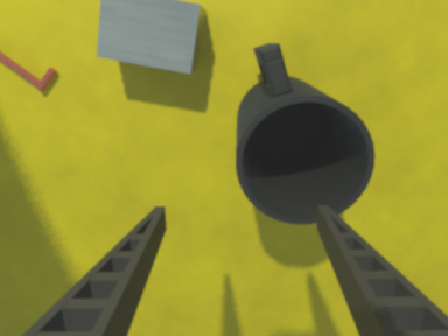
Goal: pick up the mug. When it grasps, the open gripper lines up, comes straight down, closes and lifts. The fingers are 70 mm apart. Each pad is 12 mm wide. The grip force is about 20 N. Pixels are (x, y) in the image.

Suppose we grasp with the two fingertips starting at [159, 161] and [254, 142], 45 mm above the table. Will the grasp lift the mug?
Yes.
